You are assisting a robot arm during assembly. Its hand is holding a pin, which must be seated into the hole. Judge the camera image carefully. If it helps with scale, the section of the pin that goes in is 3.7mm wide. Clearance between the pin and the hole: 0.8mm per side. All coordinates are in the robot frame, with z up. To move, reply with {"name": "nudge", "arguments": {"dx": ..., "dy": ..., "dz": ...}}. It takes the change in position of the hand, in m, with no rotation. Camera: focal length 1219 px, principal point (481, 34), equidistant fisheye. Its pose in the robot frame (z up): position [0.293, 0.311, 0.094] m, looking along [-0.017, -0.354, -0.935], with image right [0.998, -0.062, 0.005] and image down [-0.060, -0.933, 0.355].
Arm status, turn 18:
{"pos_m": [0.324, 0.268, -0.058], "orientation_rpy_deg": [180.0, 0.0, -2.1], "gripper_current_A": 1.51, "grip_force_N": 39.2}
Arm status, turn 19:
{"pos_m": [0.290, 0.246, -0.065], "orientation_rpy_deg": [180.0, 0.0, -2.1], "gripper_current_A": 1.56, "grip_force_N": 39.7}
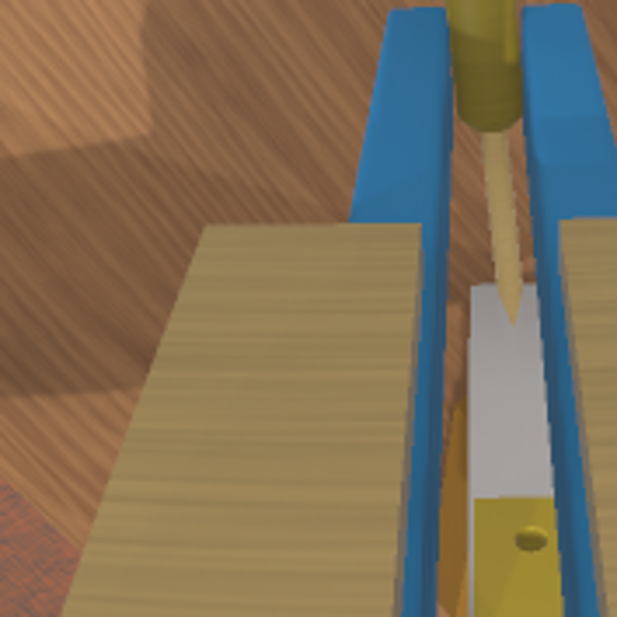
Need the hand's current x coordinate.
0.290 m
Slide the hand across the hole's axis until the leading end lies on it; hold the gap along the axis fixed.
{"name": "nudge", "arguments": {"dx": 0.002, "dy": 0.000, "dz": 0.000}}
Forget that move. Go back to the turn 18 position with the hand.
{"name": "nudge", "arguments": {"dx": 0.034, "dy": 0.022, "dz": 0.007}}
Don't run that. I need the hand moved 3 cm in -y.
{"name": "nudge", "arguments": {"dx": 0.000, "dy": -0.030, "dz": 0.000}}
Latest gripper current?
1.56 A
